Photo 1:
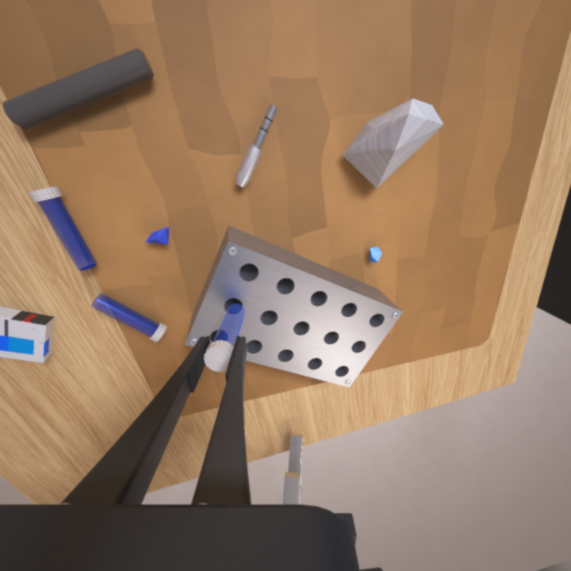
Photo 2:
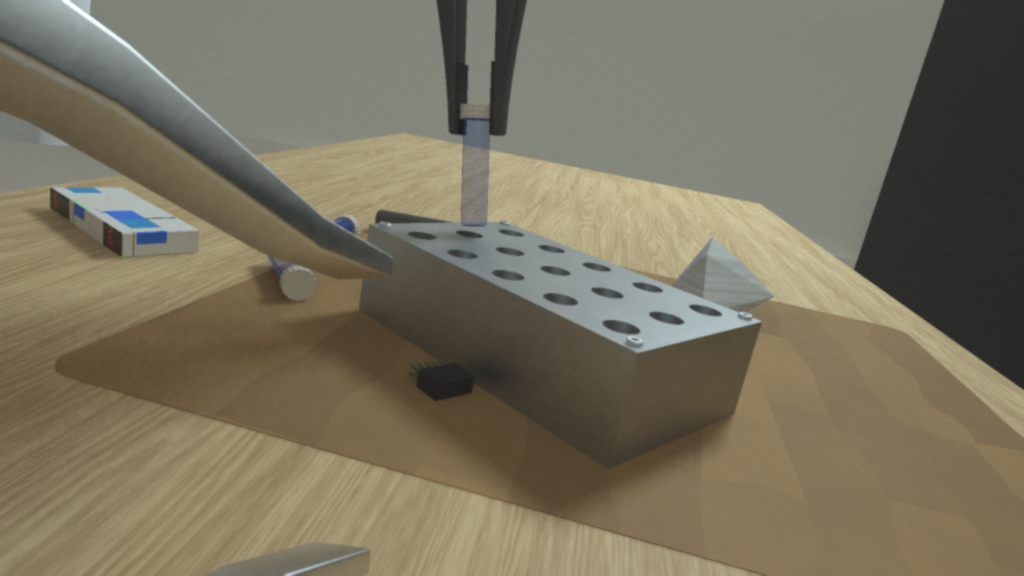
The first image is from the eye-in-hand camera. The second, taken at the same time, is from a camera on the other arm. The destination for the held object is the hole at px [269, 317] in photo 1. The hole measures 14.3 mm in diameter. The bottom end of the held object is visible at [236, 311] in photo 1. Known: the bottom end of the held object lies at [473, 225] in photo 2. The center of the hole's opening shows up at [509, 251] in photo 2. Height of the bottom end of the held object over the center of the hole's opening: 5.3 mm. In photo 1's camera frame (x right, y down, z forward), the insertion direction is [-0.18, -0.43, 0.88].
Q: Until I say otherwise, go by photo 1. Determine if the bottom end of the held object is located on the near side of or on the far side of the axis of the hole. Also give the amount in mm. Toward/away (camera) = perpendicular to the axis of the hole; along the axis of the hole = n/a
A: near side, 14 mm
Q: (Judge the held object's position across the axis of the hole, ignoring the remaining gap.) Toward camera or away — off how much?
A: 14 mm toward the camera.
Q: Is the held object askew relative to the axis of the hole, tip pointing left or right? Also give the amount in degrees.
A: right, 10°
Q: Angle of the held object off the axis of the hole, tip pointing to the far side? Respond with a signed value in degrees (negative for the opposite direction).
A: 5
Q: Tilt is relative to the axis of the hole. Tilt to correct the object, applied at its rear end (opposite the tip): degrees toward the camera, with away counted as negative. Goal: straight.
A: -5°
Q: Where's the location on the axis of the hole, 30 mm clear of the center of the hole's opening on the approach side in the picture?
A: [274, 340]
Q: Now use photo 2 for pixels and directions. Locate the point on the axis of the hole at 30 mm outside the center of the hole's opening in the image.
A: [521, 190]
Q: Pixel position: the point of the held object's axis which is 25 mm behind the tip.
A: [475, 176]
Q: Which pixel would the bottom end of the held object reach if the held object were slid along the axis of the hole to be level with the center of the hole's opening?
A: [472, 235]
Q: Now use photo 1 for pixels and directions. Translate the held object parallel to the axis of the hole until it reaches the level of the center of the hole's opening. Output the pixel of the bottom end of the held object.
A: [236, 307]
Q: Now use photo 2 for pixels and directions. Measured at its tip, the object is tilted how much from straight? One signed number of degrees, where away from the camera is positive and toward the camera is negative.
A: -8°
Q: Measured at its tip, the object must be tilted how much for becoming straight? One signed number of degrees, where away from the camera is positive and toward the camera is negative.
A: +8°
